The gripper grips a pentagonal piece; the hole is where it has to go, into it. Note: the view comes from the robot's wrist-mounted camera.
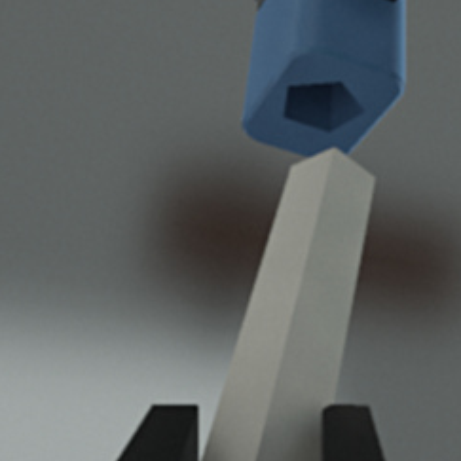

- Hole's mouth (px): [321, 106]
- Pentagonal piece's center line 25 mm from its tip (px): [310, 273]
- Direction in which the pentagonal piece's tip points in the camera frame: [0.17, -0.54, 0.83]
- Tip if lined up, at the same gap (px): [315, 202]
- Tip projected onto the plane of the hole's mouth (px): [337, 85]
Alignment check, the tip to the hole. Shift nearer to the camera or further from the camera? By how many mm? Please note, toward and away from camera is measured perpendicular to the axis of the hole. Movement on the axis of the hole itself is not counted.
7.5 mm further
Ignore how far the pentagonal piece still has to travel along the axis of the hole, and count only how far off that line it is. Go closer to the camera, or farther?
Farther.
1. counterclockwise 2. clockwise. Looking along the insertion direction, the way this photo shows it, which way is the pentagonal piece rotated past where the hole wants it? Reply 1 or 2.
1
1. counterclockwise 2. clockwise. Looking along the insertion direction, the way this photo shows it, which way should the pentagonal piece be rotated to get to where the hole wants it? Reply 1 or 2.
2
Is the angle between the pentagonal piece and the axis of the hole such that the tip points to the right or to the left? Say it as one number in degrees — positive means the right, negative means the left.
6.9
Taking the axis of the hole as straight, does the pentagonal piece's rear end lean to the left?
Yes
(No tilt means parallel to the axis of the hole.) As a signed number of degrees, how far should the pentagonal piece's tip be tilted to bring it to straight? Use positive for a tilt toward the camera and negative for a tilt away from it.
+18.0°
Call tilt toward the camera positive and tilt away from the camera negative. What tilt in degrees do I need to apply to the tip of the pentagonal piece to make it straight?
+18.0°
